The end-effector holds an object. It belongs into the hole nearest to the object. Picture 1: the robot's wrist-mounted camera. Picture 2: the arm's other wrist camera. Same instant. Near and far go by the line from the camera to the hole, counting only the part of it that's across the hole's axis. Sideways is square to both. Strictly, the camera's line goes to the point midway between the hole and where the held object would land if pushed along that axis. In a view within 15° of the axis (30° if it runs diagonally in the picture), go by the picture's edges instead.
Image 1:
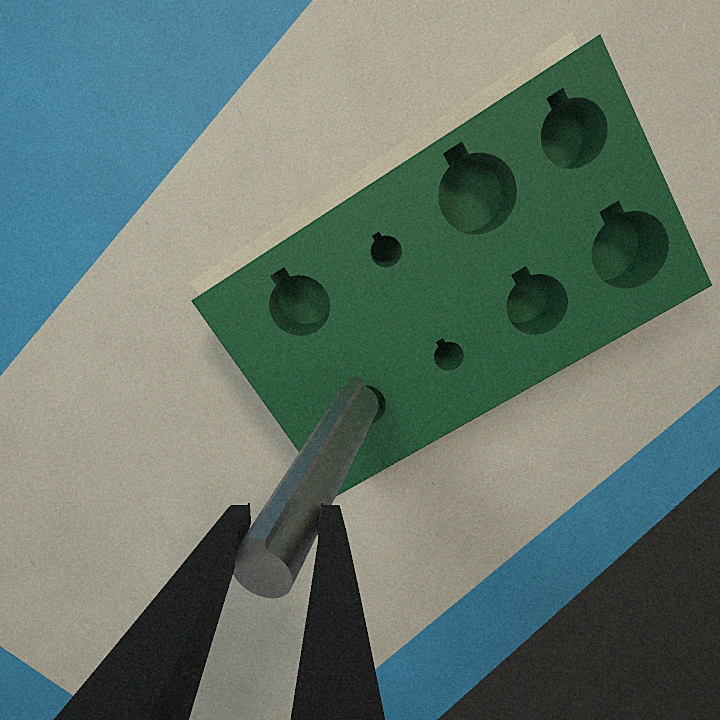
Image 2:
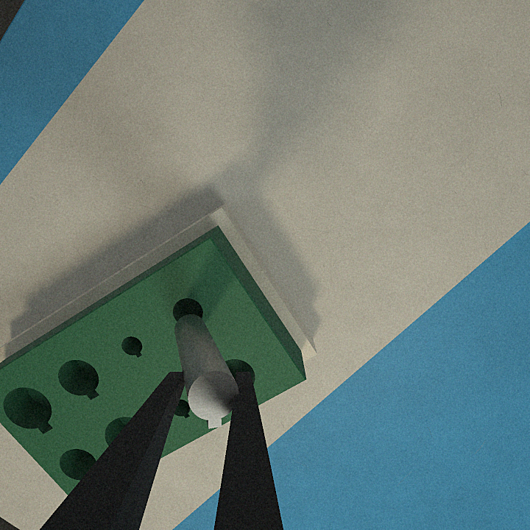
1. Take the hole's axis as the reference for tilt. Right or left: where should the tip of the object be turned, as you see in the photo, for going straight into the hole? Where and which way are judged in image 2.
right
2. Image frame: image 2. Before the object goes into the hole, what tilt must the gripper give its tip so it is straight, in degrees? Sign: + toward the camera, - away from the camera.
+16°
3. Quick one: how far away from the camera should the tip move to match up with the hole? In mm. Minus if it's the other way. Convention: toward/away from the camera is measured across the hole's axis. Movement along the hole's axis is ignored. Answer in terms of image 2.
-3.8
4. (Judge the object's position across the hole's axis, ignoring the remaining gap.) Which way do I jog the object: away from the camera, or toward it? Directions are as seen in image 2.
toward
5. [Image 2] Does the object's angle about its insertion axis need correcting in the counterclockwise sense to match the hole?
Yes.
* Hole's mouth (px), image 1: (365, 405)
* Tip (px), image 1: (357, 402)
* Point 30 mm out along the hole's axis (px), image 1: (365, 431)
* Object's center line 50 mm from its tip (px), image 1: (317, 473)
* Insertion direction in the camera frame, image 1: [0.00, -0.27, 0.96]
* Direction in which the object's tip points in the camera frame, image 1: [0.27, -0.41, 0.87]
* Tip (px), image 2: (190, 329)
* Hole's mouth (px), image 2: (188, 312)
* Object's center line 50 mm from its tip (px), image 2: (199, 356)
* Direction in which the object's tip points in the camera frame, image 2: [-0.27, -0.09, 0.96]
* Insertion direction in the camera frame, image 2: [0.00, -0.27, 0.96]
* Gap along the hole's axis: 12.3 mm
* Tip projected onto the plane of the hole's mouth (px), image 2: (193, 321)
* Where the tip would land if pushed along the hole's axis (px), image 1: (357, 393)
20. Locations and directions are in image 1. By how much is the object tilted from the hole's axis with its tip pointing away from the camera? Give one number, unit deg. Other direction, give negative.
-10
